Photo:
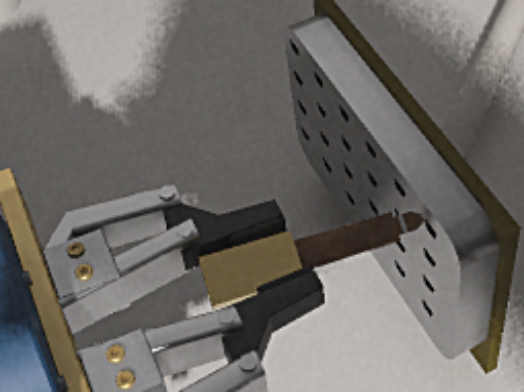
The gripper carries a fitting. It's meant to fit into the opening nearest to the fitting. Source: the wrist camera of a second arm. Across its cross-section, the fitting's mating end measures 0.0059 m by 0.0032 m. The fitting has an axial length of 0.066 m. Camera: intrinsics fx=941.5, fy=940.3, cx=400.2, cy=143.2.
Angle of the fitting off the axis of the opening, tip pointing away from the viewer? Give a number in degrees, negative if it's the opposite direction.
-3
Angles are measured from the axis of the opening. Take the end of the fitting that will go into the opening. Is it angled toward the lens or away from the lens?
Toward the lens
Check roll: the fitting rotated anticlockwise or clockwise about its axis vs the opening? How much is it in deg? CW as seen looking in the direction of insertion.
Can't tell exactly from this view: probably between 36° clockwise and 13° anticlockwise. I'd look again from closer, or from another side.
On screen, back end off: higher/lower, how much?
Higher, 9°
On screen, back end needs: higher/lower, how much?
Lower, 9°
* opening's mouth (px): (430, 229)
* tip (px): (422, 218)
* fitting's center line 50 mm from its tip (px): (260, 267)
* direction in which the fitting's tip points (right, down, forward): [0.93, -0.26, 0.26]
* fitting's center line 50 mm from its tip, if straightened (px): (272, 293)
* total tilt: 10°
